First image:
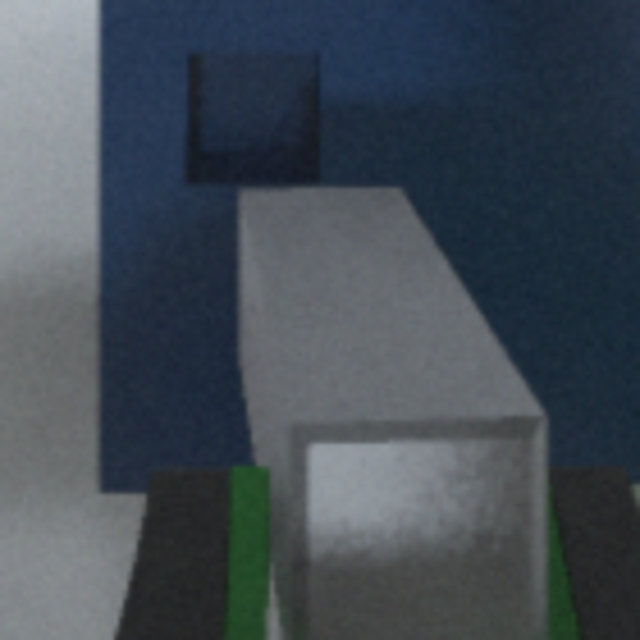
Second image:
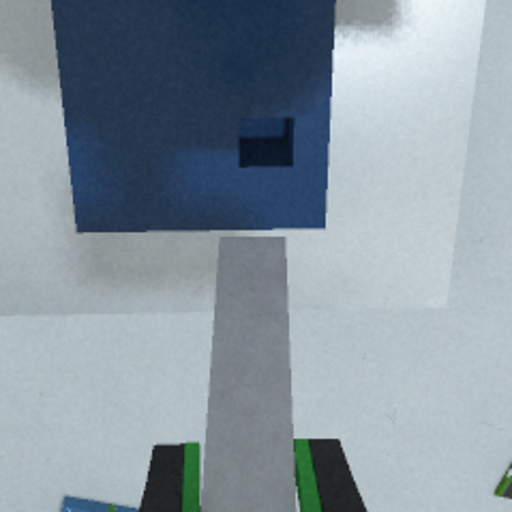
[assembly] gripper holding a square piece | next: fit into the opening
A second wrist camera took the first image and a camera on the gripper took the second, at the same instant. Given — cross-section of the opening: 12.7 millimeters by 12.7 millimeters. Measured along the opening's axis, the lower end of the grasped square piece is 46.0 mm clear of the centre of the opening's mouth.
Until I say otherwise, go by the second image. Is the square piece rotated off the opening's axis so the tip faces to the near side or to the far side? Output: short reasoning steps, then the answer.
Tip at (252, 259)
30 mm back along its center line: (250, 390)
If it were straight, that would be at (259, 377)
The difference has a component of 13.5 px to the far side
At about 5.15 px/mm, that's 13.5 / 5.15 = 2.6 mm
Its back end leans asin(2.6 / 30) = 5° that way, so its tip points to the near side
Answer: Near side

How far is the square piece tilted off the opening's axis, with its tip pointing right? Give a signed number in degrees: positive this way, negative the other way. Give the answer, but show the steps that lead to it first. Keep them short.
Tip at (252, 259)
30 mm back along its center line: (250, 390)
If it were straight, that would be at (259, 377)
The difference has a component of 10.4 px left
At about 6.72 px/mm, that's 10.4 / 6.72 = 1.5 mm
Its back end leans asin(1.5 / 30) = 3° that way, so its tip points right
Answer: +3

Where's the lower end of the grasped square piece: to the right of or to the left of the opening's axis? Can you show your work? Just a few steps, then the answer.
Tip at (252, 259), opening at (266, 142)
Gap along the axis ≈ 46.0 mm
Pushed straight in, it lands at (245, 143)
Its miss has a component of 20.6 px left
Scale that way ≈ 4.34 px/mm
Offset = 20.6 / 4.34 = 4.7 mm
Answer: Left

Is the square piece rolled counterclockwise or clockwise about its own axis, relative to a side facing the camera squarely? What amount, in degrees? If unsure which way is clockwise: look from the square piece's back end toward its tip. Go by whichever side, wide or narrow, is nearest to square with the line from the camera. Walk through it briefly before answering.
Across its tip, its midline runs from (224, 259) to (280, 259)
Square to the camera, that would run from (224, 258) to (280, 259)
So it's rolled about 1° counterclockwise
Answer: Counterclockwise, 1°
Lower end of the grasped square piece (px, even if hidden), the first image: (318, 266)
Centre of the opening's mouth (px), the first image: (253, 119)
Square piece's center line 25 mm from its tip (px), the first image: (349, 354)
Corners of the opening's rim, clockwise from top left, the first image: (186, 52), (320, 52), (319, 184), (186, 186)
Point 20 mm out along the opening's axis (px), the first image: (253, 175)
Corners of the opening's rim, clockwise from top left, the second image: (238, 118), (294, 117), (293, 166), (238, 167)
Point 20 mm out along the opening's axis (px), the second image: (270, 186)
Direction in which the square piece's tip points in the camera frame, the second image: [0.03, -0.52, 0.85]
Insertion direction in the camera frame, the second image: [-0.02, -0.44, 0.90]
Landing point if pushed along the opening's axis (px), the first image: (303, 117)
